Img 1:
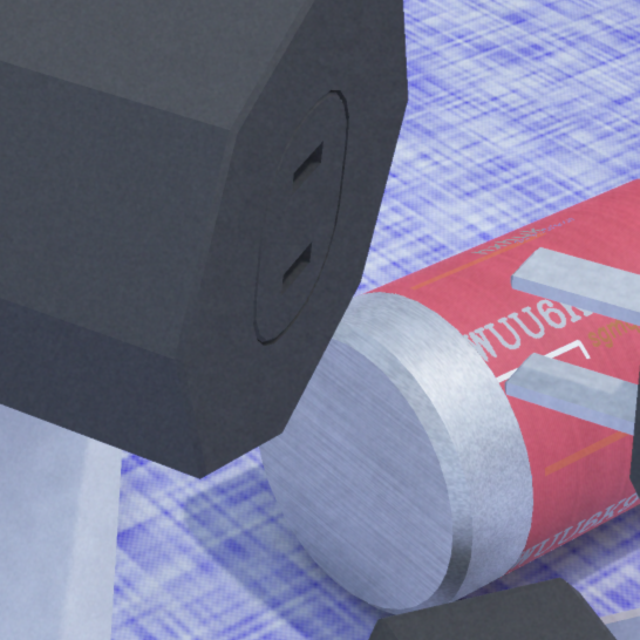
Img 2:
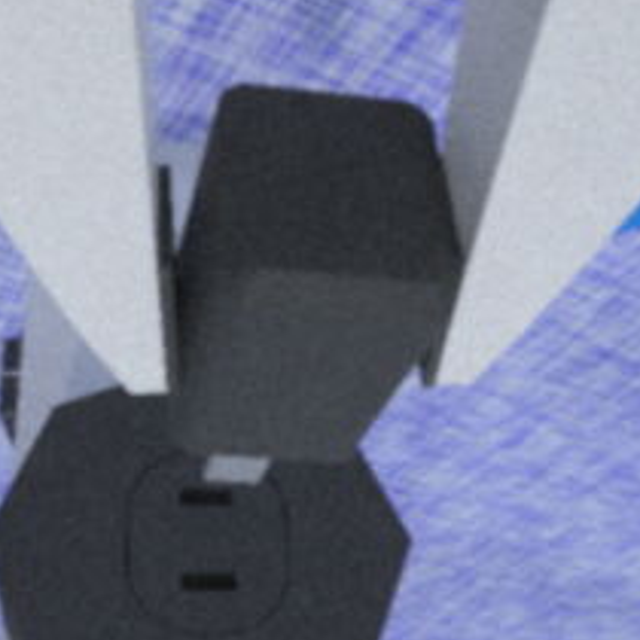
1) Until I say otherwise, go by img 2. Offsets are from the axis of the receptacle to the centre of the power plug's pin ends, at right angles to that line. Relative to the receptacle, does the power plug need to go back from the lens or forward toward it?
Forward toward the lens, 3.1 mm.
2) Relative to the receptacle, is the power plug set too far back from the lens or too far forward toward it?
Too far back from the lens, 3.1 mm.
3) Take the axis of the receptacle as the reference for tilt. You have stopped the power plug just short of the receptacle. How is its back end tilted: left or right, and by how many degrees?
Right, 7°
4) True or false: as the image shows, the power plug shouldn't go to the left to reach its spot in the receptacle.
False
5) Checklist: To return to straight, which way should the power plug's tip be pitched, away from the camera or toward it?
The tip should be pitched 5° toward the camera.
